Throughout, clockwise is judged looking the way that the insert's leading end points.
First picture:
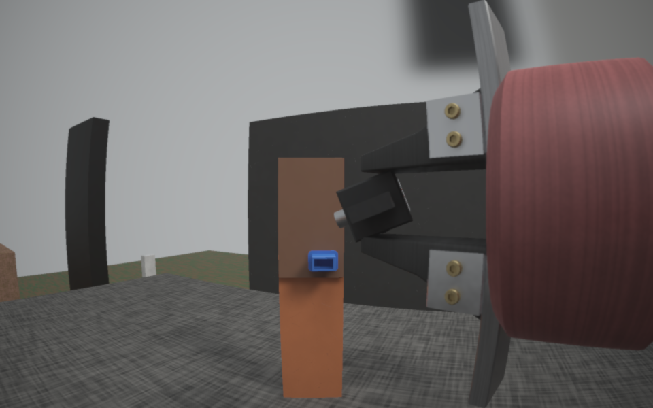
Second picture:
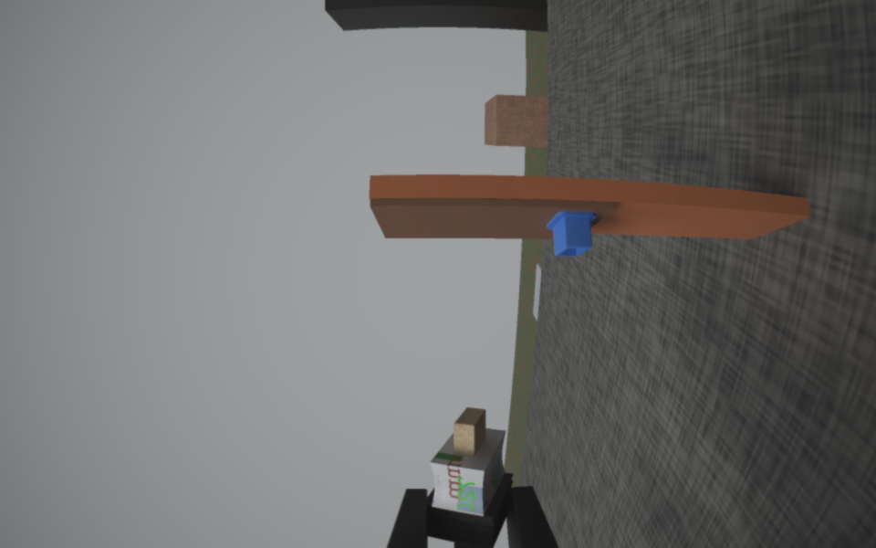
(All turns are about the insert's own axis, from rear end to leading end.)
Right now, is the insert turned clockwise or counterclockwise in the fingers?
Counterclockwise

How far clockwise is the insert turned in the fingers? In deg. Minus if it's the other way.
-21
